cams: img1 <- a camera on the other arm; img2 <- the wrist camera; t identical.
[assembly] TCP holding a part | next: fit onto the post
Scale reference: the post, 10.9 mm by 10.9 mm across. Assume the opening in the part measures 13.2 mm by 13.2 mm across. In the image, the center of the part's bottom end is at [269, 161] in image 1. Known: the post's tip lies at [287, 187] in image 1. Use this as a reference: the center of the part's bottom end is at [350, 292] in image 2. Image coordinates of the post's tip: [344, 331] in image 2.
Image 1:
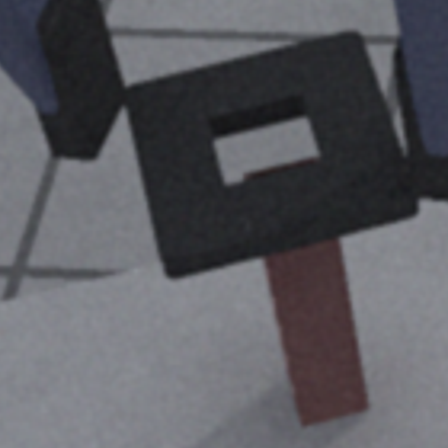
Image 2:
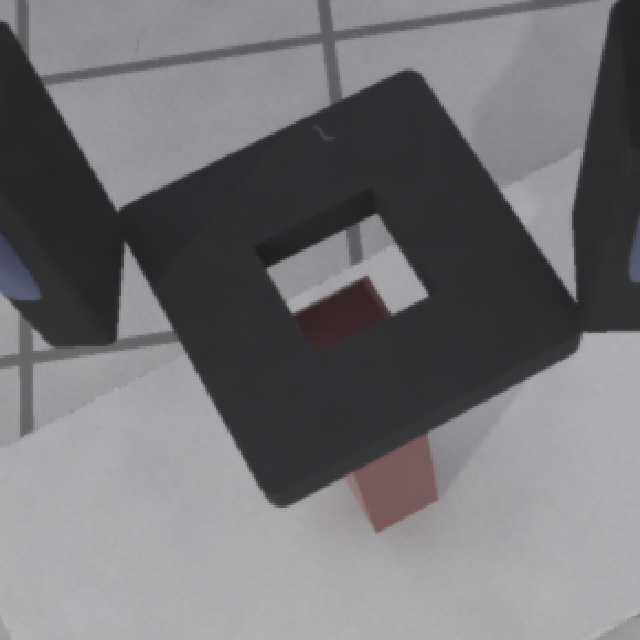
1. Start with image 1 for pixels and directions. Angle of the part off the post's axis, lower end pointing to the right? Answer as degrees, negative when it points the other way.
+1

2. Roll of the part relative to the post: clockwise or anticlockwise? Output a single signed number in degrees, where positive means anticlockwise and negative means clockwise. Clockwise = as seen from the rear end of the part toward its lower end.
0

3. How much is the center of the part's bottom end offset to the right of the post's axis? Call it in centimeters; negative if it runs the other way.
-0.17

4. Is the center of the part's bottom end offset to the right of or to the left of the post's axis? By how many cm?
0.17 cm left

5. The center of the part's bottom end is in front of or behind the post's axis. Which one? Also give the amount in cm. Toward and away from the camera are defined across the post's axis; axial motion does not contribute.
0.02 cm in front

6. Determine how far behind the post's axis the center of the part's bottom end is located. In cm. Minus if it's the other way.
-0.02

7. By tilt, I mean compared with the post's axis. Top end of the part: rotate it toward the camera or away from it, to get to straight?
Toward

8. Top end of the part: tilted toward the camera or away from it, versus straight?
Away

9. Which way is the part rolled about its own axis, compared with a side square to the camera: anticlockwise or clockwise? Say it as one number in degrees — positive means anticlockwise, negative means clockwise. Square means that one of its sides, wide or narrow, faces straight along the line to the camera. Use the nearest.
+2

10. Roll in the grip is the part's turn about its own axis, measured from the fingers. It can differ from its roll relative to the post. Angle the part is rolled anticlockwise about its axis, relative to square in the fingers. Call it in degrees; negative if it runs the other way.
+28
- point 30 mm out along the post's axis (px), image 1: [256, 29]
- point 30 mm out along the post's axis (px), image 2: [285, 127]
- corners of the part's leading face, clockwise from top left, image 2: [125, 238], [416, 95], [586, 348], [275, 515]
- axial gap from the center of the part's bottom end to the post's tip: 0.60 cm
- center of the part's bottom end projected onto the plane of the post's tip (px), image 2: [358, 323]
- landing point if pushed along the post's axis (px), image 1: [275, 191]
